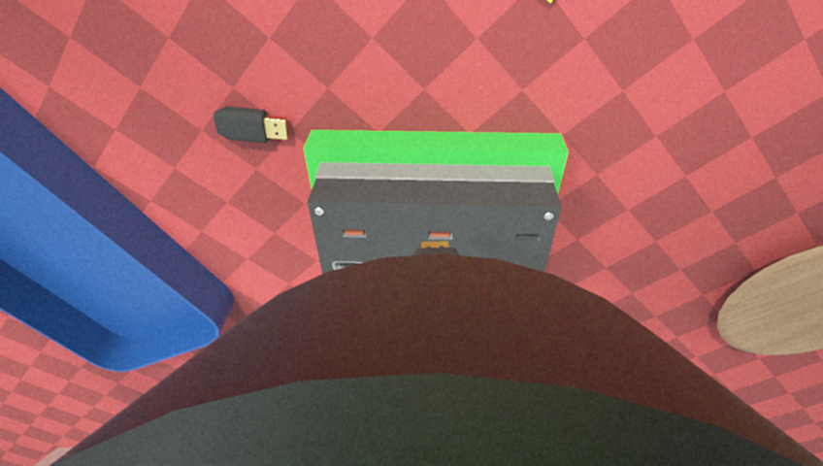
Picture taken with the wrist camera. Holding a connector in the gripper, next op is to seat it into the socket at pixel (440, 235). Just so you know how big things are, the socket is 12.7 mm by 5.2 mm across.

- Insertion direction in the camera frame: [0.05, -0.66, 0.75]
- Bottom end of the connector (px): (434, 246)
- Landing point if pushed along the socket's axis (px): (435, 202)
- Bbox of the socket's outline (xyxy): [427, 231, 452, 239]
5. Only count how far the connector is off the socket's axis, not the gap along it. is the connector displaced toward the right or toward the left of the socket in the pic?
toward the left
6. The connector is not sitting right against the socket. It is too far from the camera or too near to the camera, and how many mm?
Too near to the camera, by 21.7 mm.
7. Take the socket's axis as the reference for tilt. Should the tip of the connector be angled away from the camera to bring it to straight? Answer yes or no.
no
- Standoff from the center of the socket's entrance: 32.1 mm
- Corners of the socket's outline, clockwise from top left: (427, 231), (452, 232), (451, 239), (427, 239)
